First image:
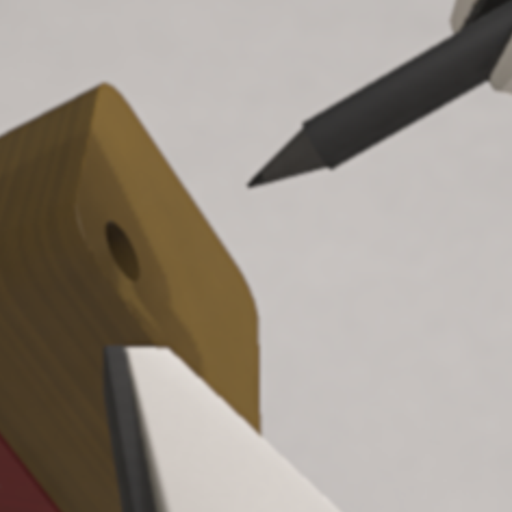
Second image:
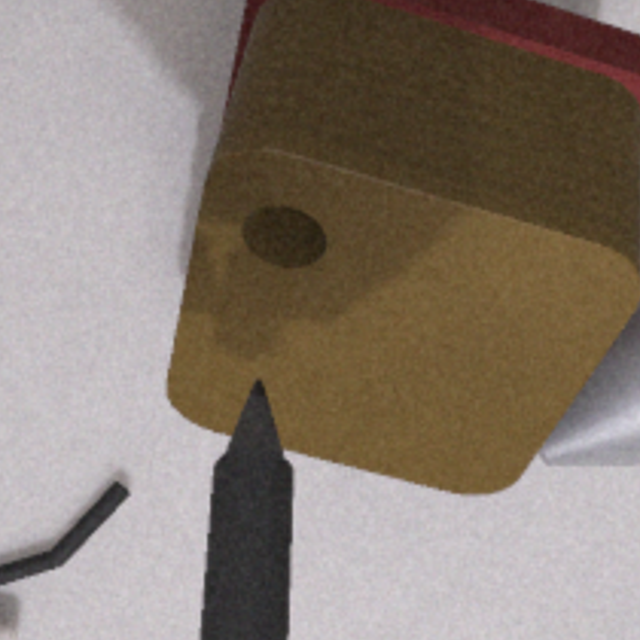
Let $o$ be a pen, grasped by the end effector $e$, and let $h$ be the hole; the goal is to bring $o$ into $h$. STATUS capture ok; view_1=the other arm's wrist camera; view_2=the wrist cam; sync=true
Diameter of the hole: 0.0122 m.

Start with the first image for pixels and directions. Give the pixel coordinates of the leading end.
(247, 186)
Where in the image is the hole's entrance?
(122, 250)
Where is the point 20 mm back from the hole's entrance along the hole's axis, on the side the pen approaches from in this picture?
(218, 207)
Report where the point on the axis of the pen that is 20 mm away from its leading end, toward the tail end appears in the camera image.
(346, 129)
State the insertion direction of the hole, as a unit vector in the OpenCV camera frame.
[-0.82, 0.44, 0.36]
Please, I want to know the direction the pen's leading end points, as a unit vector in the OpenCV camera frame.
[-0.82, 0.52, 0.24]
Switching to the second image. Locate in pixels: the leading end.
(258, 381)
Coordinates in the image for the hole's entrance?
(284, 237)
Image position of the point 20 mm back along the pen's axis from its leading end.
(251, 513)
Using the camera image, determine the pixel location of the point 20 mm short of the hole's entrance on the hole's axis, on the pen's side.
(258, 344)
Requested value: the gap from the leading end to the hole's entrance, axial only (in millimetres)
26.3
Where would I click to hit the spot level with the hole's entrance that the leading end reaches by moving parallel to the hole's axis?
(293, 236)
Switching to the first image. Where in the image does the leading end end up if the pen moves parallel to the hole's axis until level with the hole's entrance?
(121, 244)
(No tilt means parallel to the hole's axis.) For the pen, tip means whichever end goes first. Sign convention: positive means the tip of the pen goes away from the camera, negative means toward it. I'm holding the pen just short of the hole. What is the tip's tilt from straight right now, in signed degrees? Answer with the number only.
-6.2
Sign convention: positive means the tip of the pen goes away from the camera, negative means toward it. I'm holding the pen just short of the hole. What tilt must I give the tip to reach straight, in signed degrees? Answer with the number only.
6.2
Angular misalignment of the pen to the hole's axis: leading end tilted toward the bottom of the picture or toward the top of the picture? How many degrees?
5.2 degrees down
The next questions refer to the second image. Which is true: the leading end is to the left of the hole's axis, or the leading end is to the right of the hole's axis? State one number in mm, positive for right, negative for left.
1.2
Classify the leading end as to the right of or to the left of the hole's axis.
Right
